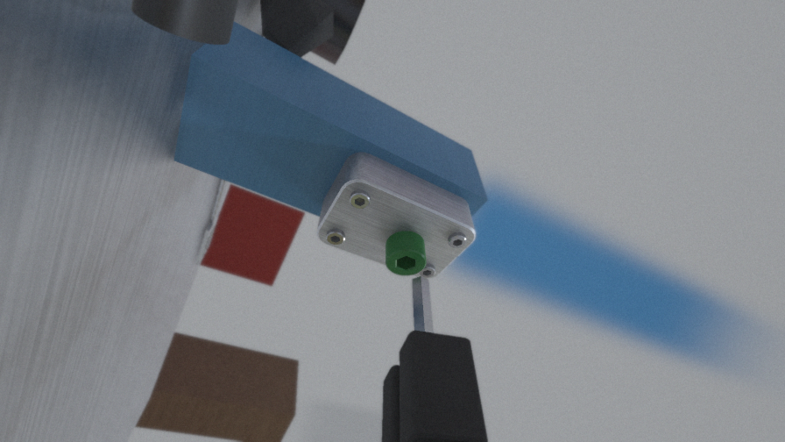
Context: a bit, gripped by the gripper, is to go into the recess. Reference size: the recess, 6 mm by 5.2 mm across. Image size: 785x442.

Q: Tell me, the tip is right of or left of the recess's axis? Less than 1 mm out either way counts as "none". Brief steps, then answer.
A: Tip at [419, 281], recess at [406, 263]
Gap along the axis ≈ 4.5 mm
Pushed straight in, it lands at [418, 268]
Its miss has a component of 12.4 px right
Scale that way ≈ 3.53 px/mm
Offset = 12.4 / 3.53 = 3.5 mm
So: right
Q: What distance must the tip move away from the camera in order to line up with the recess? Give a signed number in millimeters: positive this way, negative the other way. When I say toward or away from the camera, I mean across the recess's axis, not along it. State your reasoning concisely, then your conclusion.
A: Tip at [419, 281], recess at [406, 263]
Gap along the axis ≈ 4.5 mm
Pushed straight in, it lands at [418, 268]
Its miss has a component of 5.6 px farther from the camera
Scale that way ≈ 2.26 px/mm
Offset = 5.6 / 2.26 = 2.5 mm
So: -2.5
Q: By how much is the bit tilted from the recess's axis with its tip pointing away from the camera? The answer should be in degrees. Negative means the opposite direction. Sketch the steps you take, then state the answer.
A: Tip at [419, 281]
10 mm back along its center line: [421, 312]
If it were straight, that would be at [422, 313]
The difference has a component of 0.7 px closer to the camera
At about 2.15 px/mm, that's 0.7 / 2.15 = 0.3 mm
Its tail end leans asin(0.3 / 10) = 2° that way, so its tip points farther from the camera
So: 2
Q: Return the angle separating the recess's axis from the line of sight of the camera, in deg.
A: 50
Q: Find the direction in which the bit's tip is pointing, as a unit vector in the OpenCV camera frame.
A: [0.01, -0.66, 0.75]
